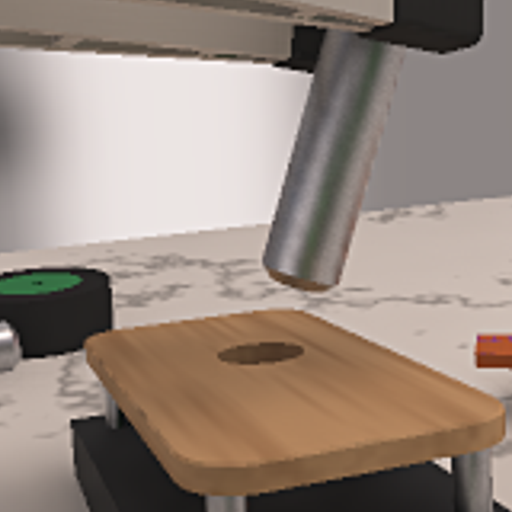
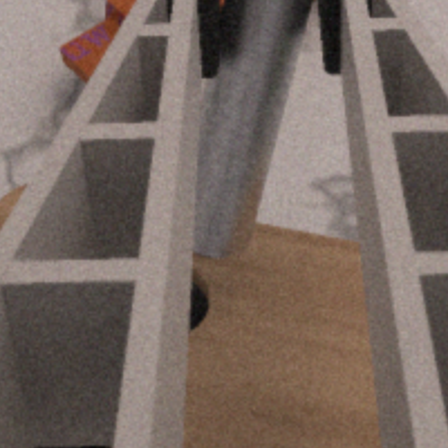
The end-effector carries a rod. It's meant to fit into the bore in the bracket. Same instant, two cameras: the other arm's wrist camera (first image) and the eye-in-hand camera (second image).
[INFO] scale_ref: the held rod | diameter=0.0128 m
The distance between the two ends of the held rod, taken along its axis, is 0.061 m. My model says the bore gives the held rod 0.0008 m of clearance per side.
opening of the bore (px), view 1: (260, 353)
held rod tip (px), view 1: (296, 284)
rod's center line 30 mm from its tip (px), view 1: (348, 101)
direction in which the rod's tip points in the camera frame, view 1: [-0.27, 0.96, 0.09]
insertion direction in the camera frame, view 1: [0.07, 0.99, 0.11]
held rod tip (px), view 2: (209, 241)
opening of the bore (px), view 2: (167, 299)
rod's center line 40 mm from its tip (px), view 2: (261, 28)
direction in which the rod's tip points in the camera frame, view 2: [-0.20, 0.89, 0.41]
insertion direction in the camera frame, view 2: [-0.06, 0.74, 0.67]
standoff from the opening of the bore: 11.6 mm
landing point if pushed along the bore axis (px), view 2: (207, 280)
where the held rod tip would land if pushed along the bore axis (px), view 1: (301, 356)

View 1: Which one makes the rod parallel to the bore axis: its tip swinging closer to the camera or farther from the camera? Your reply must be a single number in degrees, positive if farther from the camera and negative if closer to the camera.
1

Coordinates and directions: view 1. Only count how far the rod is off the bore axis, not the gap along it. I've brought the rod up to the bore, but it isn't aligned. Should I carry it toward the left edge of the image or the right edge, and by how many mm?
The left edge, 6.5 mm

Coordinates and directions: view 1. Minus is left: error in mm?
6.5 mm

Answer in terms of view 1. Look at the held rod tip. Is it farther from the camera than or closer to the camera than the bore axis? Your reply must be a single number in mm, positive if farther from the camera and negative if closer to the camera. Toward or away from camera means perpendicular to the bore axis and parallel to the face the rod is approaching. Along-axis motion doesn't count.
-3.9

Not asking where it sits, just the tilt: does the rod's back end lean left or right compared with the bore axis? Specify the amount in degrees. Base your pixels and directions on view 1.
right, 19°
